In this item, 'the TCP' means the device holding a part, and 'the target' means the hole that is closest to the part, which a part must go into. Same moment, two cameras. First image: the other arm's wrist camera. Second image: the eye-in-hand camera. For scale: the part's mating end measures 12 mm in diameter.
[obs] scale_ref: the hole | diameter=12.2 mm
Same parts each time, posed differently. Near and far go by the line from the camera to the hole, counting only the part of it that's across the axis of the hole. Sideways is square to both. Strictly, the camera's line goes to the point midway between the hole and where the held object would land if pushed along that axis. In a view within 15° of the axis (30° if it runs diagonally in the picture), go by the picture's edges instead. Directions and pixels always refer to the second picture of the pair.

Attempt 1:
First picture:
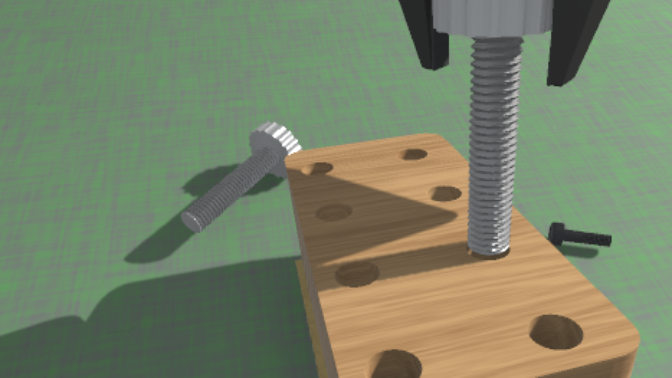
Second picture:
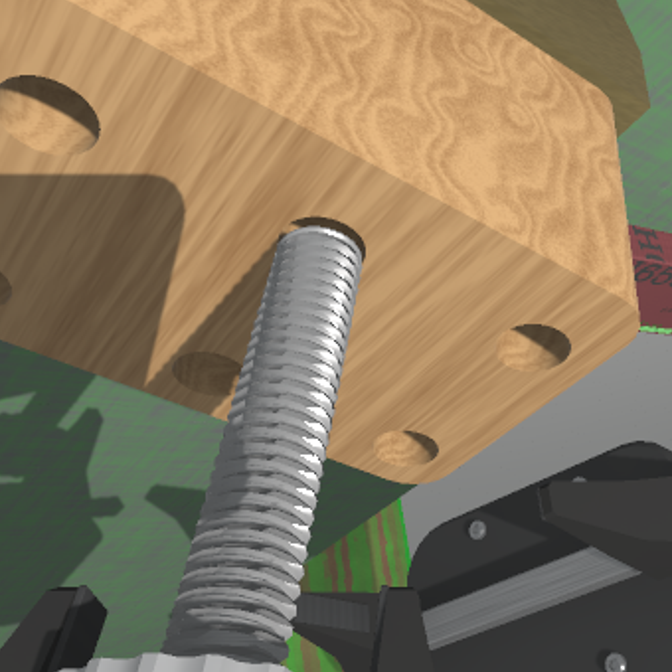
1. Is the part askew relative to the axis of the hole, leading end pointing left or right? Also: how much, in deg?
0°
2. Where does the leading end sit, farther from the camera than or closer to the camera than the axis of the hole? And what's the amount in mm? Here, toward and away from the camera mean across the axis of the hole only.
0.0 mm
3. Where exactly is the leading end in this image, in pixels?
(320, 254)
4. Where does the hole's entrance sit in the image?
(322, 248)
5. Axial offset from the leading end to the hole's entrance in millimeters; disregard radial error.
1.2 mm

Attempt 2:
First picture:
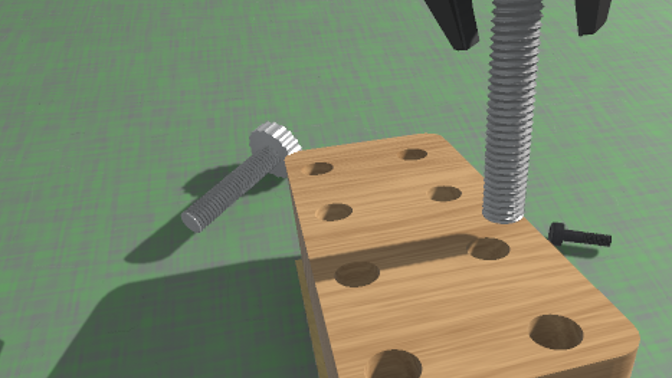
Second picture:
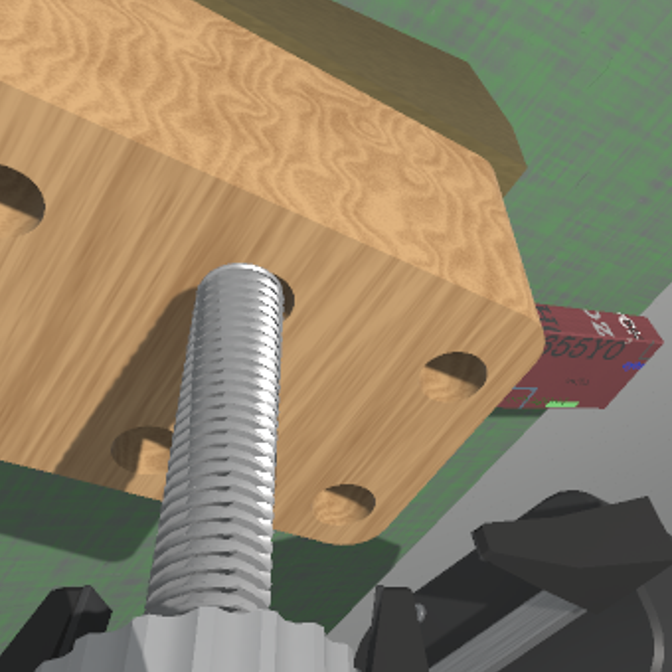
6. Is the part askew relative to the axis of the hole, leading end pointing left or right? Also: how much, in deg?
left, 1°
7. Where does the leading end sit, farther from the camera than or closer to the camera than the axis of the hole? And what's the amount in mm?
closer, 7.4 mm
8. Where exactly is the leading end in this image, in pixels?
(241, 293)
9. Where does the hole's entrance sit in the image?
(254, 301)
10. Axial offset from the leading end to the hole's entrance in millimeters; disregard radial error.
7.3 mm

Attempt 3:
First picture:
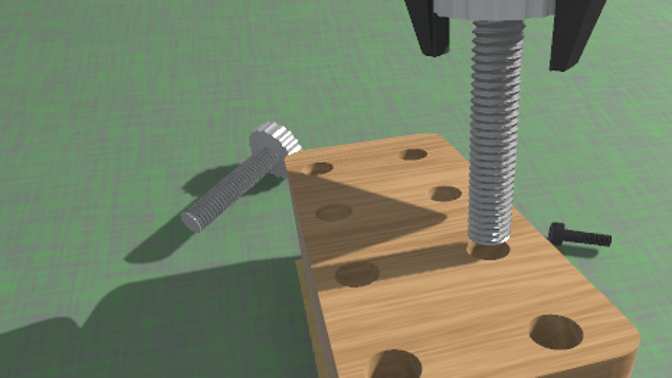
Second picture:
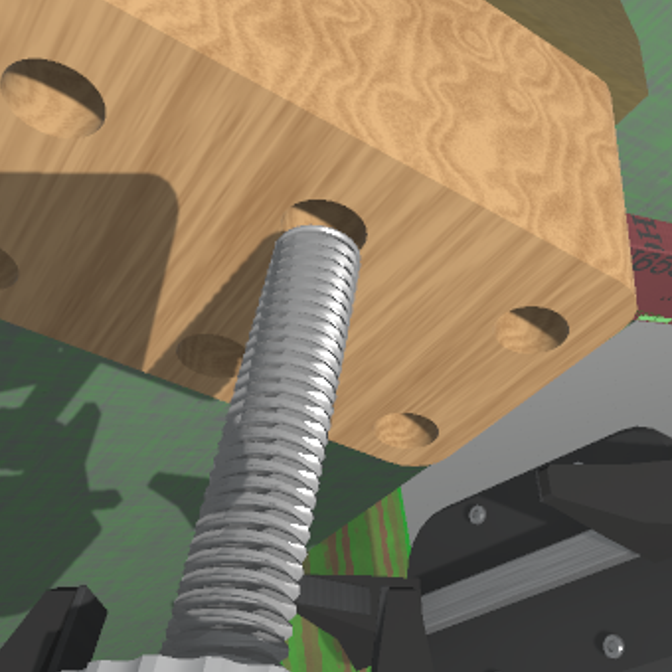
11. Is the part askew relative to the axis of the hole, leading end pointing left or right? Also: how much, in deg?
0°
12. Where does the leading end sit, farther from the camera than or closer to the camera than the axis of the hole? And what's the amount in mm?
0.0 mm
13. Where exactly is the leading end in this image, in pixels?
(318, 252)
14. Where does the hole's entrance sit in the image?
(323, 230)
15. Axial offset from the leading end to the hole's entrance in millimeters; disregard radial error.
4.3 mm

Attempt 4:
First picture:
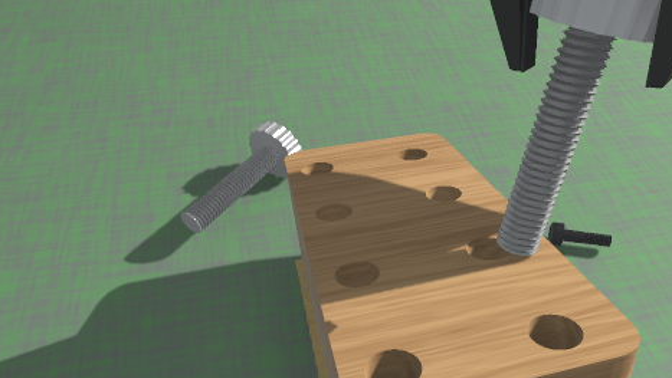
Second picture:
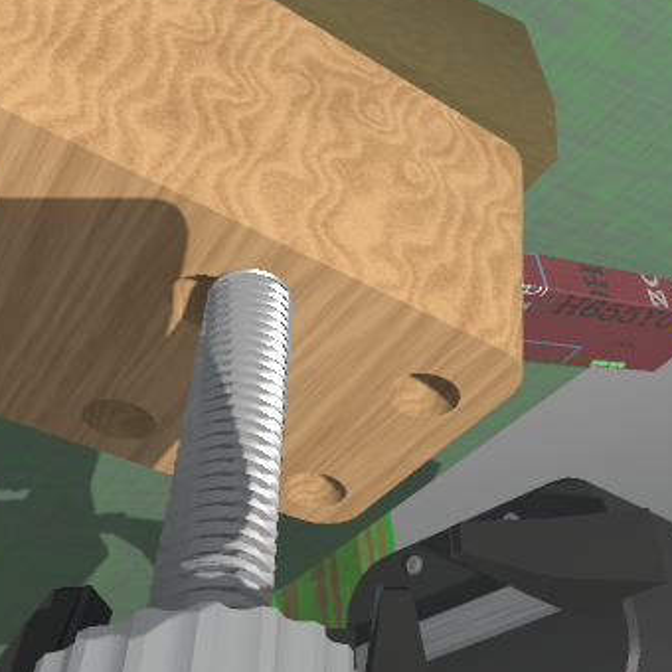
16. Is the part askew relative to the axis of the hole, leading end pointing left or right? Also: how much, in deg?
left, 6°
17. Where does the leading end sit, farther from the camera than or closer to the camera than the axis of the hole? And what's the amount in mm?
closer, 5.6 mm
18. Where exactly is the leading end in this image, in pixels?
(251, 298)
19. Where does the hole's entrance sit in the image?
(211, 303)
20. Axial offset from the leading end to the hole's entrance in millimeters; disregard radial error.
1.8 mm

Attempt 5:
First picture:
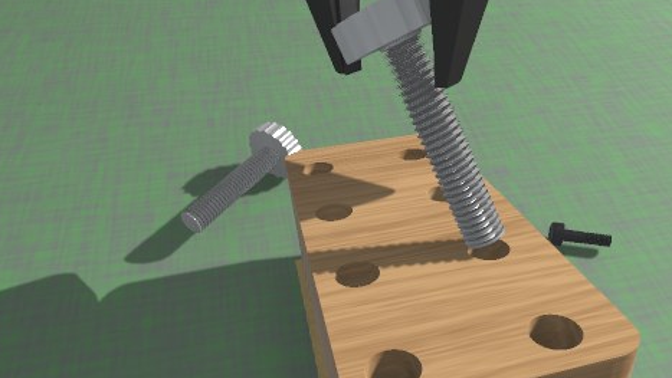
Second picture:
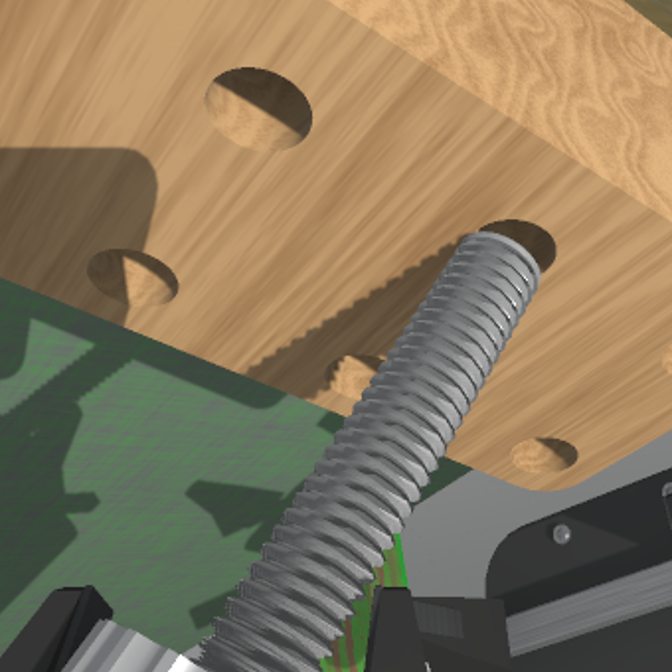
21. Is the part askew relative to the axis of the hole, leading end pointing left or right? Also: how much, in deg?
right, 25°
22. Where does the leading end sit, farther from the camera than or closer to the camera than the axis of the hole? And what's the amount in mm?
closer, 0.7 mm
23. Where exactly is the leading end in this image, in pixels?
(501, 261)
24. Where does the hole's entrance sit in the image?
(511, 251)
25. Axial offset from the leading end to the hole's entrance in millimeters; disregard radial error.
2.4 mm

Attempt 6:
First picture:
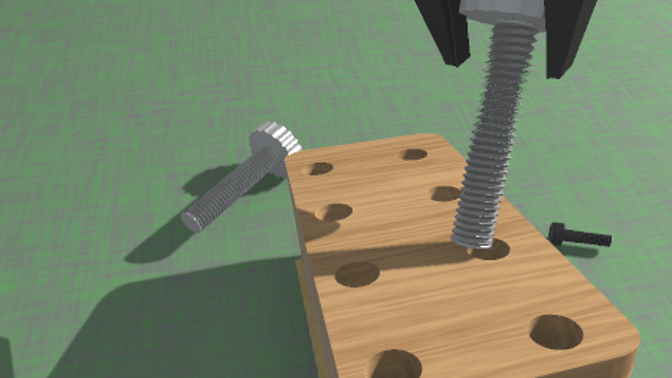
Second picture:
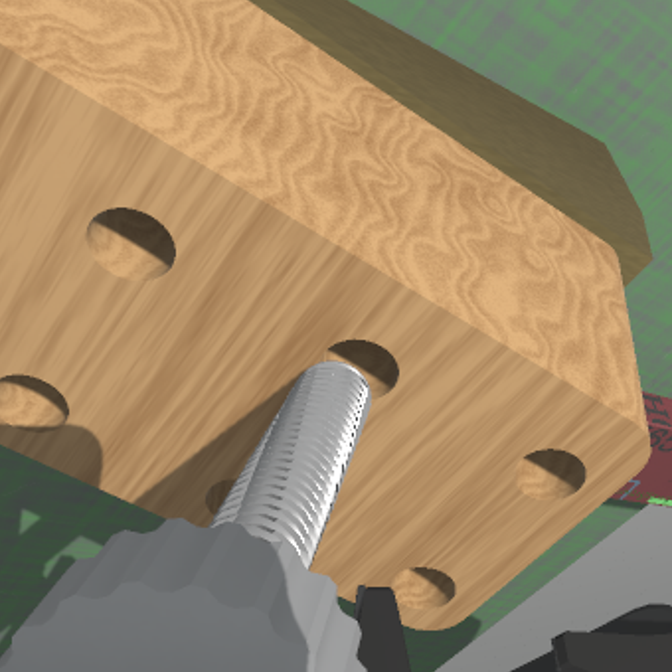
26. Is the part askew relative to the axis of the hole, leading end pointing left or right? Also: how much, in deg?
right, 5°
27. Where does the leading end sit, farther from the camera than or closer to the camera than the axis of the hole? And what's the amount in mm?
farther, 4.0 mm
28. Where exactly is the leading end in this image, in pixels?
(333, 395)
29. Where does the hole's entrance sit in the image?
(359, 370)
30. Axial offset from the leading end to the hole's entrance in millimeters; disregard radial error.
2.2 mm
